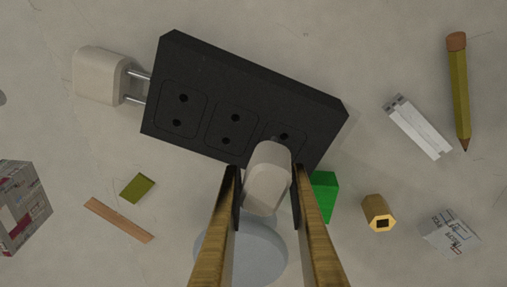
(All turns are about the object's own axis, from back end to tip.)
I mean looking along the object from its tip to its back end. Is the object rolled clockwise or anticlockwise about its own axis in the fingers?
Anticlockwise
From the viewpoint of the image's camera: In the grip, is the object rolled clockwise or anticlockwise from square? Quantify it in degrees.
Clockwise, 23 deg
